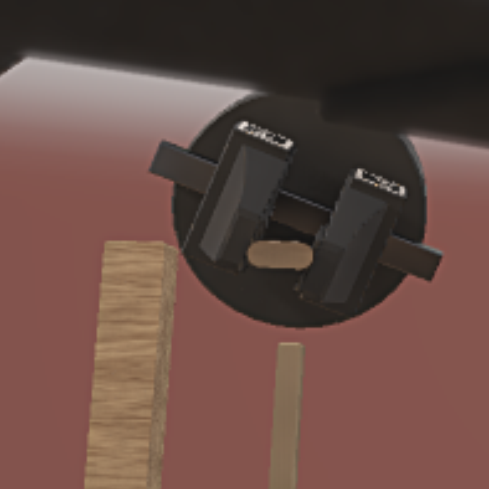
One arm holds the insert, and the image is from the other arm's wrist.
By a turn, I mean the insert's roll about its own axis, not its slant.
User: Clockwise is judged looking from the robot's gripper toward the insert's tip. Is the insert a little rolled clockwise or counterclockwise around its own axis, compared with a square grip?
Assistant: Clockwise

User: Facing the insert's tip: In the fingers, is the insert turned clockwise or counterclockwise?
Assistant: Counterclockwise
